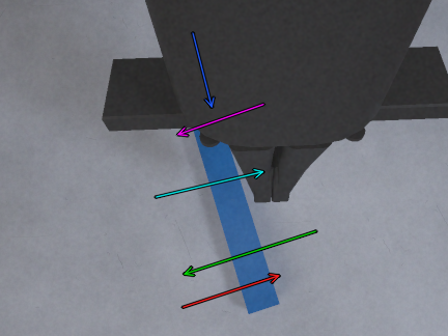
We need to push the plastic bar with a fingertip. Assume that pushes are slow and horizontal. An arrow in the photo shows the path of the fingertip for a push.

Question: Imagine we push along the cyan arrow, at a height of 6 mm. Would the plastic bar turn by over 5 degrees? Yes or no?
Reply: Yes
